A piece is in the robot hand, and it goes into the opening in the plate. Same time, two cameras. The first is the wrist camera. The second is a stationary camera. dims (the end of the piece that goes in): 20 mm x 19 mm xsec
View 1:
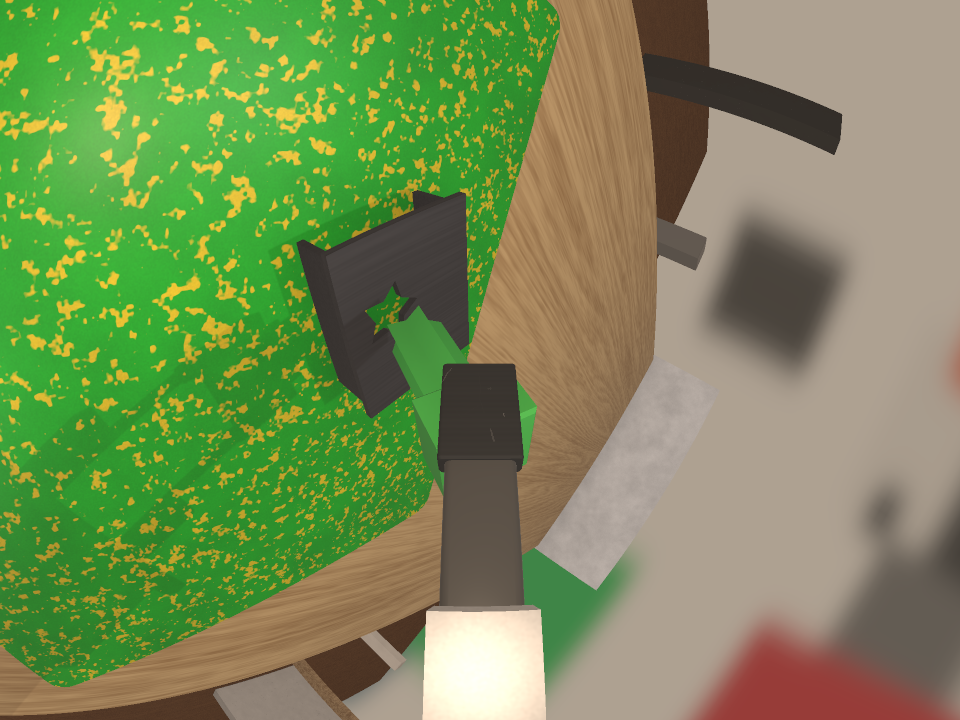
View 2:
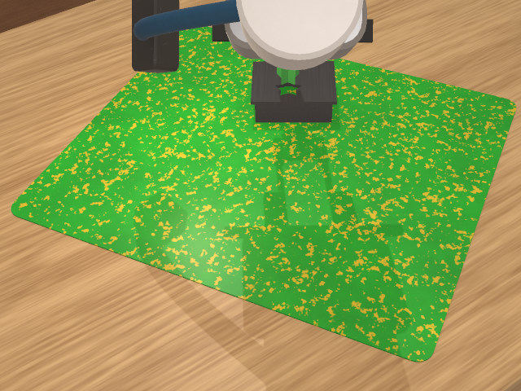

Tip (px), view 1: [412, 331]
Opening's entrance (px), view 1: [391, 313]
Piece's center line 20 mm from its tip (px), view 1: [434, 368]
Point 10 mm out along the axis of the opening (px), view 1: [408, 324]
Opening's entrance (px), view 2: [288, 88]
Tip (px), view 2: [287, 76]
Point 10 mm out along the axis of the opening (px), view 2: [288, 79]
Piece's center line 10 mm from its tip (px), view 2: [288, 70]
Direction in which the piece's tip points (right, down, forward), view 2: [0.02, 0.37, 0.93]
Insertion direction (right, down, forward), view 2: [0.02, 0.70, 0.71]
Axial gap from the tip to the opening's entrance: 14.2 mm
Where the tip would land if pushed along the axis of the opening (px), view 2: [287, 89]
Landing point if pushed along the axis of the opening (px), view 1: [387, 315]
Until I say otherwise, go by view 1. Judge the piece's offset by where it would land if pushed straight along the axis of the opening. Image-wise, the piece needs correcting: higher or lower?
Higher
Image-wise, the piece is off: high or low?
Low
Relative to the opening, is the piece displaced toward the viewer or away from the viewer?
Toward the viewer
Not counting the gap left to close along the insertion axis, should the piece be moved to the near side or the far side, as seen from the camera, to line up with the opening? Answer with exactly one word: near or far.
far
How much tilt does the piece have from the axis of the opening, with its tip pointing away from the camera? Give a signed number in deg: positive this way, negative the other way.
+13
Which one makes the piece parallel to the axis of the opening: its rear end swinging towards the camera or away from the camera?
Away
